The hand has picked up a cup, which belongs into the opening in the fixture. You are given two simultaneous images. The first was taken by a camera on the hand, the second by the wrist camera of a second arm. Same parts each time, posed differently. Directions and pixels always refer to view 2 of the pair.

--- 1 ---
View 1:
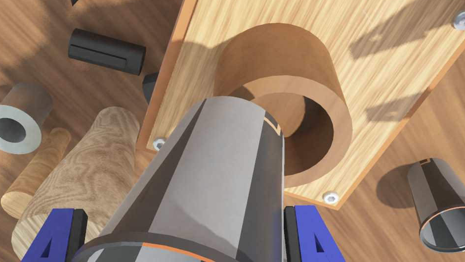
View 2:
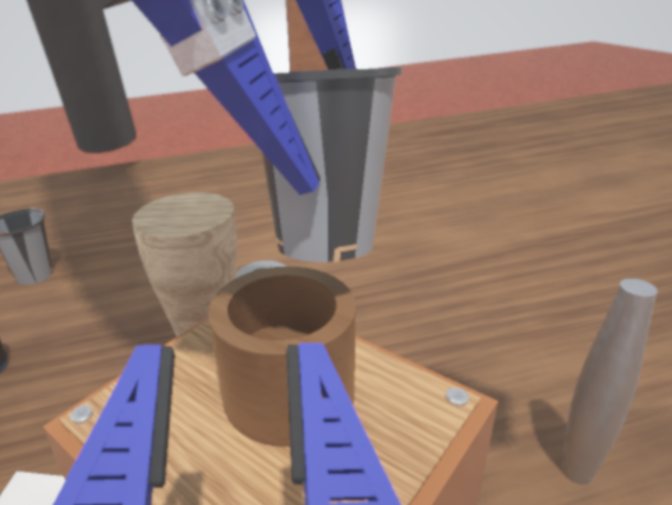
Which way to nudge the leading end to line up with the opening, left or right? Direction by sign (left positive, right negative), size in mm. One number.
+14
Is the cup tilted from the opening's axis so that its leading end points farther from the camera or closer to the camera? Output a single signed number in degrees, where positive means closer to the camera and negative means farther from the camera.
+11
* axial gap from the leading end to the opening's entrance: 14 mm

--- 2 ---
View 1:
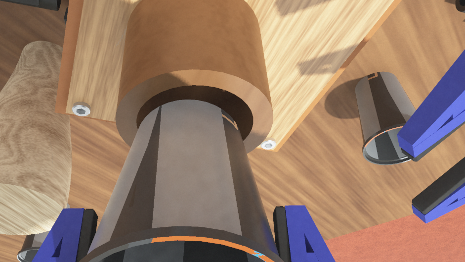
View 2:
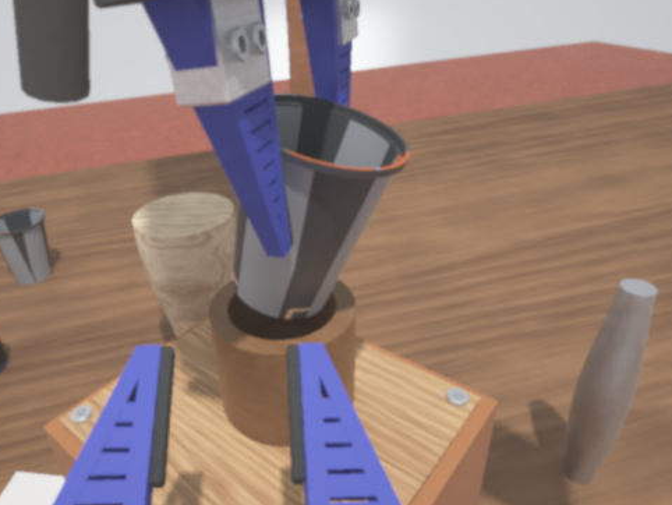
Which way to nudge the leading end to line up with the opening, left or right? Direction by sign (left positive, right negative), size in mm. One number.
0
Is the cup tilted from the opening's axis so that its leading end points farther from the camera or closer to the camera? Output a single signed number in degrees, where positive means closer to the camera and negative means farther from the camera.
-6
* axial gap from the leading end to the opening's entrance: 6 mm

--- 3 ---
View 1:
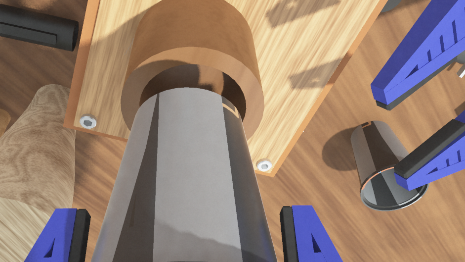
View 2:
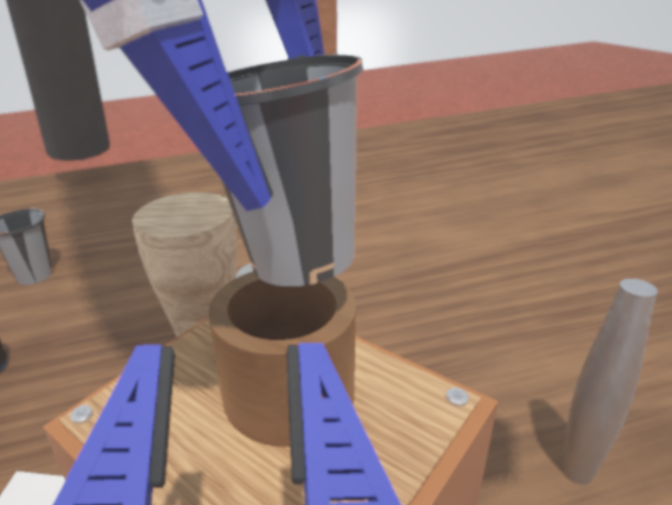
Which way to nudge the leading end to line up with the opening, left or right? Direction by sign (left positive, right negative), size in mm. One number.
+7
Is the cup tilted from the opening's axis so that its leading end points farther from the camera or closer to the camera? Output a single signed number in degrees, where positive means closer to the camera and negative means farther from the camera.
+2
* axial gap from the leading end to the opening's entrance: 17 mm

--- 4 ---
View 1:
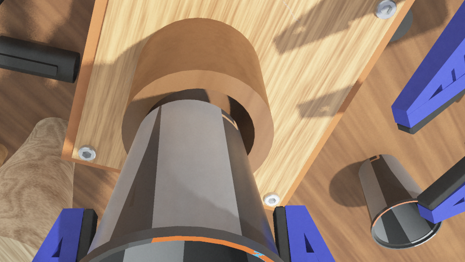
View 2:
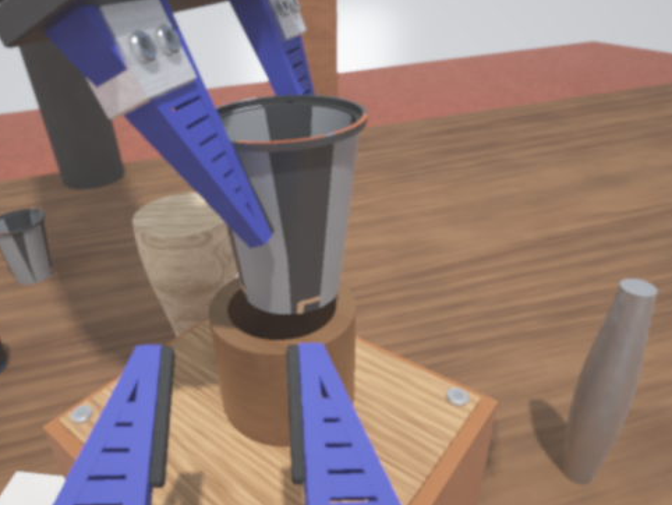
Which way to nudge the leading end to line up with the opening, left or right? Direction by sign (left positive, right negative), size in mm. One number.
+3
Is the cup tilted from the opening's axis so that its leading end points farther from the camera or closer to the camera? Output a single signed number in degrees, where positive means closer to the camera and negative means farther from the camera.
0
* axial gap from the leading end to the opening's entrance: 6 mm

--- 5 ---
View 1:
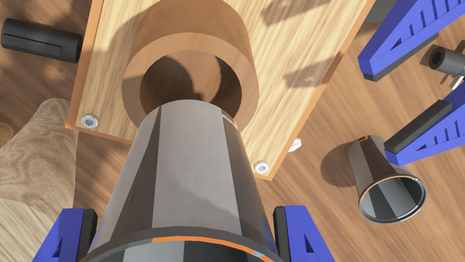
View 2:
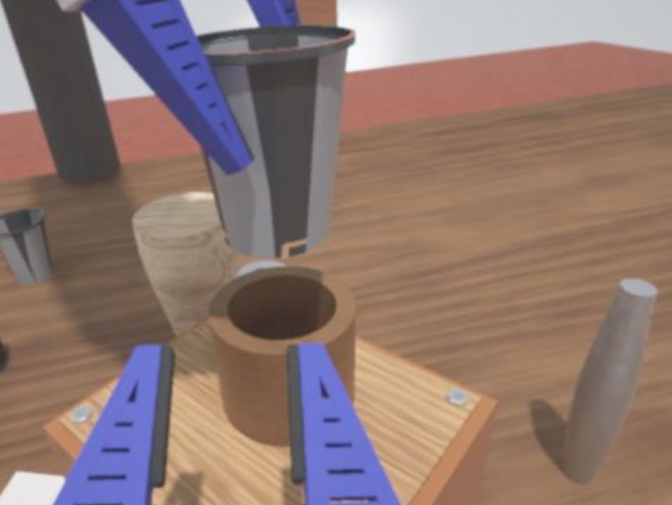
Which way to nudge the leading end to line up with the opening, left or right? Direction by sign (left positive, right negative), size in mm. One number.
0
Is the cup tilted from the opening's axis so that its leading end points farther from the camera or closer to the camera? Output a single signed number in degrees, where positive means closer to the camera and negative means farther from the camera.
0
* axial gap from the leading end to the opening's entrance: 25 mm

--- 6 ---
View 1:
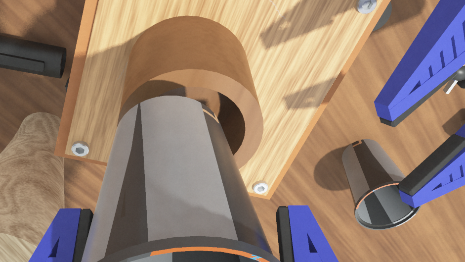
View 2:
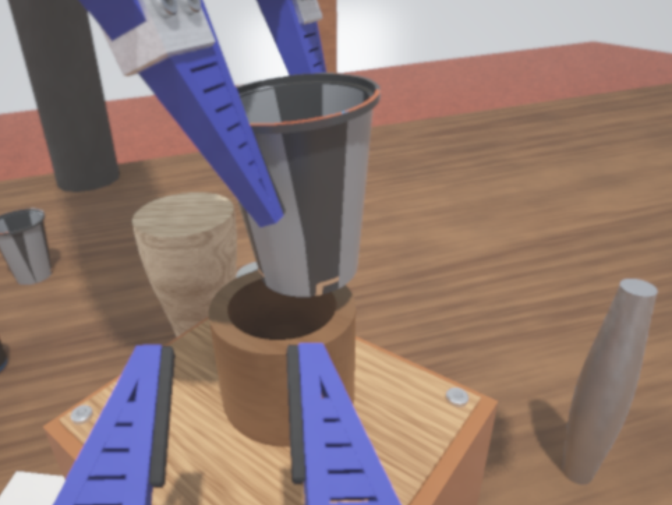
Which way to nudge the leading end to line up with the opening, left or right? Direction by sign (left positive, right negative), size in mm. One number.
+8
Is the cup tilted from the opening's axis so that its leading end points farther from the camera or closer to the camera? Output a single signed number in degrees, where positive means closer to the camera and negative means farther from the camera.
-2
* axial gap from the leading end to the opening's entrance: 11 mm
